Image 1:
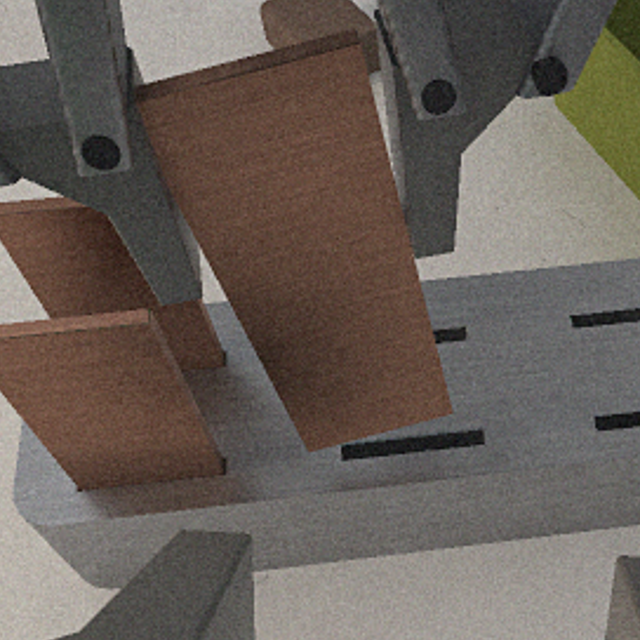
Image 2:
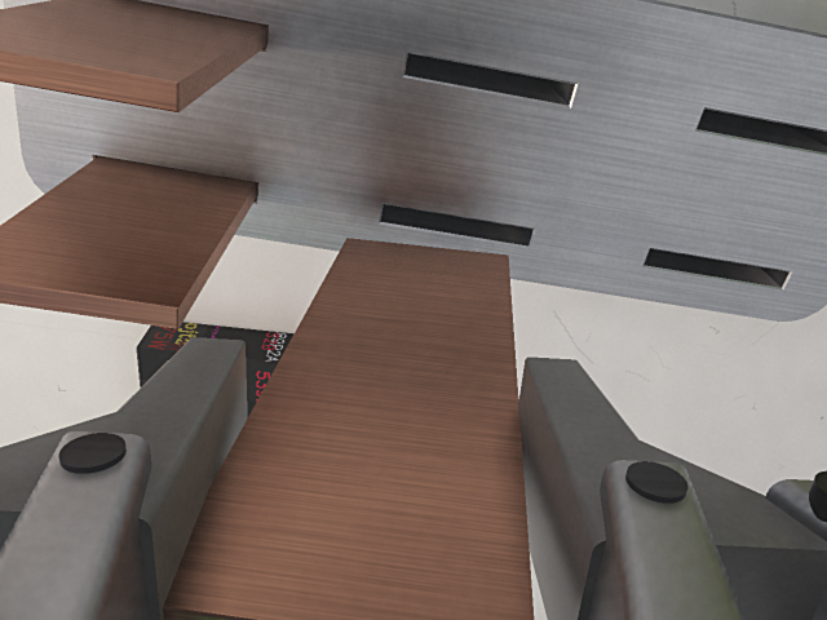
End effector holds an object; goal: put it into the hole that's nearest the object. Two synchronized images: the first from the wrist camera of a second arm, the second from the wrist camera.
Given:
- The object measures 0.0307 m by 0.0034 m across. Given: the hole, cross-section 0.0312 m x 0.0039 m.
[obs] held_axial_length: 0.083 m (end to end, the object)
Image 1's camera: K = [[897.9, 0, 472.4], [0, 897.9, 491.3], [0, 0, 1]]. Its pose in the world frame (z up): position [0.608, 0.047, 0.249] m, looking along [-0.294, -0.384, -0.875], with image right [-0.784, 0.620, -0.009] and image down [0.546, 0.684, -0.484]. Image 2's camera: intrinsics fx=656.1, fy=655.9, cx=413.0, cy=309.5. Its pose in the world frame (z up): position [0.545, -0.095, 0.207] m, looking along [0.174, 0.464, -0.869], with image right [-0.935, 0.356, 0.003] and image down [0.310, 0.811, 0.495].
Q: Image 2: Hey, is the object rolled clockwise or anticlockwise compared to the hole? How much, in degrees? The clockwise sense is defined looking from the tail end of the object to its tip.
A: 6° anticlockwise

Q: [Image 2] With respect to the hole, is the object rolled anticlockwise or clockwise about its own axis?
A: anticlockwise

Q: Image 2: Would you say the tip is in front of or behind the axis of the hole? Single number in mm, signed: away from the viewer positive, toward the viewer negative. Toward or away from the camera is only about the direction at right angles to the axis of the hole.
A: 0

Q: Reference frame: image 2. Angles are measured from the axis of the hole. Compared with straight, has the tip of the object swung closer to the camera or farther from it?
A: farther

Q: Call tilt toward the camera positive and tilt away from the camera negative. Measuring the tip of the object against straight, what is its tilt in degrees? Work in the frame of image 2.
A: -4°

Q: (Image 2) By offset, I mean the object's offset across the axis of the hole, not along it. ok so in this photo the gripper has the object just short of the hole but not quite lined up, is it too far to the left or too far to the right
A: too far to the left

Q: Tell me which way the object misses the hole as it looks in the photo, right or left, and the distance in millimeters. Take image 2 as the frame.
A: Left, 7 millimeters

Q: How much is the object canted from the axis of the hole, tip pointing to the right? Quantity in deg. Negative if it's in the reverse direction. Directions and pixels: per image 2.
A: 6

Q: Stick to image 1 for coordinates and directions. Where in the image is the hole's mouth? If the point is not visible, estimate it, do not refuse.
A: (412, 444)

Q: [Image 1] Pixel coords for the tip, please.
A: (379, 427)

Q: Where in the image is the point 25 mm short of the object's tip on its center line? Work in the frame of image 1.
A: (350, 350)

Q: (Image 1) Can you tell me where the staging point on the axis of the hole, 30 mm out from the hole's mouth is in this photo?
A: (402, 360)

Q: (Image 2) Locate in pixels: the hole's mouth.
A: (457, 226)

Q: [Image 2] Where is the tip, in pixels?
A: (426, 254)

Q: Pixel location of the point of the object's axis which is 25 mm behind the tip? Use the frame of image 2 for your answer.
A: (412, 313)

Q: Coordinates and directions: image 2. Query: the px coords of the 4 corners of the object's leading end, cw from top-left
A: (347, 237), (508, 254), (506, 271), (346, 253)

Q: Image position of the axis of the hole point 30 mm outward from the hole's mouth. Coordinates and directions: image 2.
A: (468, 296)

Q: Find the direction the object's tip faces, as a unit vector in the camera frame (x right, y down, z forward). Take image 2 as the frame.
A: [0.10, -0.45, 0.89]

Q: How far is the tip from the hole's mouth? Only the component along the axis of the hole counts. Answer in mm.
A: 11 mm

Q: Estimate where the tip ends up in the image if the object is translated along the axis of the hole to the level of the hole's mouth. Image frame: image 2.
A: (425, 230)

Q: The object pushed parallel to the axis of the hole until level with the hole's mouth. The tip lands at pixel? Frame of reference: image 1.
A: (385, 455)

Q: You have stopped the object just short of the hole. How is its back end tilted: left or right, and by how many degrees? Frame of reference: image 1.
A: Left, 6°

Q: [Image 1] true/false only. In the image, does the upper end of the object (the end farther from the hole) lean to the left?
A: true

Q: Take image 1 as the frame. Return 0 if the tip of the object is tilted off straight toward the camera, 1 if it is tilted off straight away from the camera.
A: 0

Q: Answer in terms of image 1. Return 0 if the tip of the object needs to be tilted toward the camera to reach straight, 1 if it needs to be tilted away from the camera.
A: 1
